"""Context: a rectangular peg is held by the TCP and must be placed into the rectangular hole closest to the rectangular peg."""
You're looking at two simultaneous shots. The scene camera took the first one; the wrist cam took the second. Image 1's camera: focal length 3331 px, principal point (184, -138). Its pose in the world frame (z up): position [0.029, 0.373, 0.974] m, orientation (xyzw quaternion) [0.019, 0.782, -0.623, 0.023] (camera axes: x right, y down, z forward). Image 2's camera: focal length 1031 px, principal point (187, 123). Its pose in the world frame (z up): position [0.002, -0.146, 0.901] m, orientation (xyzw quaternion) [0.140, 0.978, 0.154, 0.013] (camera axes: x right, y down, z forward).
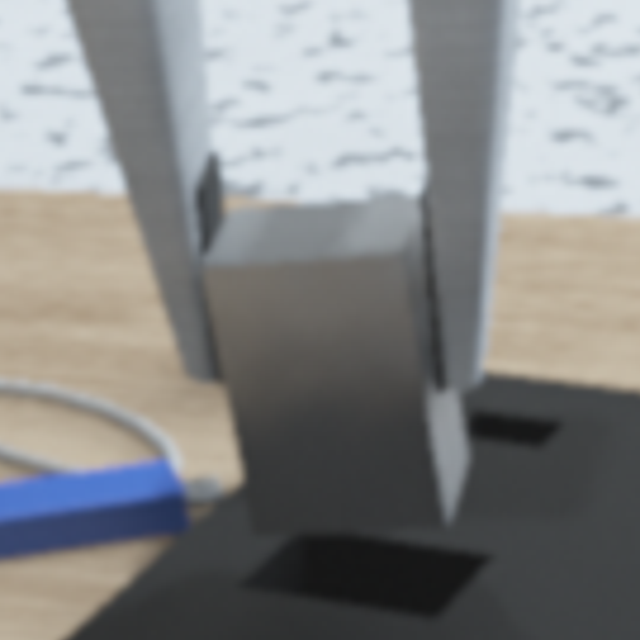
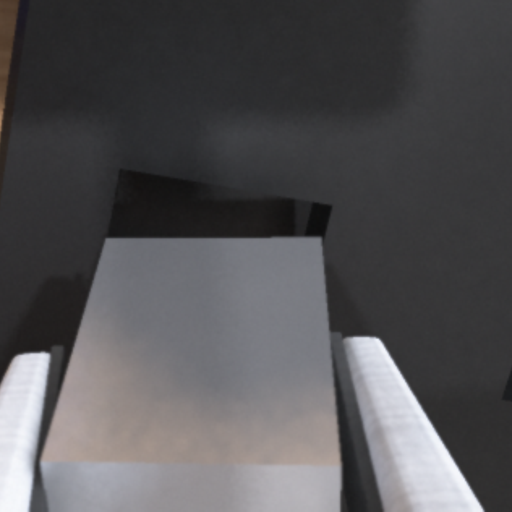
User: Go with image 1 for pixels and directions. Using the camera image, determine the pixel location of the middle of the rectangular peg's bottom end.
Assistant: (361, 497)

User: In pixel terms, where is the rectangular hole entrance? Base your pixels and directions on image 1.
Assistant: (367, 571)

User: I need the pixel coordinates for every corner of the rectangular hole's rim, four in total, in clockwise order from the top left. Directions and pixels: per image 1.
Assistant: (237, 586), (302, 525), (495, 555), (436, 619)

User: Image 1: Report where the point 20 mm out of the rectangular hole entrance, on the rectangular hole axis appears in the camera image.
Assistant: (360, 444)

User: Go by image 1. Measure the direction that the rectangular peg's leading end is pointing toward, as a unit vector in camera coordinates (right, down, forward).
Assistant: [0.18, 0.94, 0.29]

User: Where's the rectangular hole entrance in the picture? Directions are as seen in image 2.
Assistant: (211, 257)

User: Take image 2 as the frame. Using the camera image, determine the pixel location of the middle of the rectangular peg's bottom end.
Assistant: (215, 301)

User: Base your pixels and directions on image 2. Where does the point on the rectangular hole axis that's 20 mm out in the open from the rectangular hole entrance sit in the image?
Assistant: (217, 323)

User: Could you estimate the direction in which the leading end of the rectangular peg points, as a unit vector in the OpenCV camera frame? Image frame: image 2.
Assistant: [0.07, -0.40, 0.91]

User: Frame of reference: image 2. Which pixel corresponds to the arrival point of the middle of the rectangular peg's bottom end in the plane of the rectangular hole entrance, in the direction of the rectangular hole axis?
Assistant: (211, 263)

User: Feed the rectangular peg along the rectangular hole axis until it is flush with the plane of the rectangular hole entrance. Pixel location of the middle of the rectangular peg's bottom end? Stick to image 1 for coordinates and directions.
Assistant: (365, 573)

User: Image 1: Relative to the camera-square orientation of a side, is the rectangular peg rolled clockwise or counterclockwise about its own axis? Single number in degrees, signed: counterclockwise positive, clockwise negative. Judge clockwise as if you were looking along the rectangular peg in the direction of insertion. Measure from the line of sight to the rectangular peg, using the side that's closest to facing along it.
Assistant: -15

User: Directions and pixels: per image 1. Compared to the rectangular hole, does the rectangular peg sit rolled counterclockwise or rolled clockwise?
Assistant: Counterclockwise

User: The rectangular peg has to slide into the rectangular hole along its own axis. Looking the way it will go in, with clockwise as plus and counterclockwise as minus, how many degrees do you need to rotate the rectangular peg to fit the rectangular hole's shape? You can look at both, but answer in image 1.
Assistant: +13°

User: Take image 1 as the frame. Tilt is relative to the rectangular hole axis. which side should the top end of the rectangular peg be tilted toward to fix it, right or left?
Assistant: right

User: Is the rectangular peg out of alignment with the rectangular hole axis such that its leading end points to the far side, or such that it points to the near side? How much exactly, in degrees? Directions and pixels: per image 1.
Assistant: Far side, 4°

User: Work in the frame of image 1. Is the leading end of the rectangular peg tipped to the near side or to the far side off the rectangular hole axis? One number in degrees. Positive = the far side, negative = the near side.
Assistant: 4

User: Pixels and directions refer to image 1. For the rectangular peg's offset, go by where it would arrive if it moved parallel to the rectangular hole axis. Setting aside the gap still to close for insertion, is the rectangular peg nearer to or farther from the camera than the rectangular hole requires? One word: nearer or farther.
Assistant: nearer

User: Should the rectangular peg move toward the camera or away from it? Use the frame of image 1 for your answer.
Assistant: away
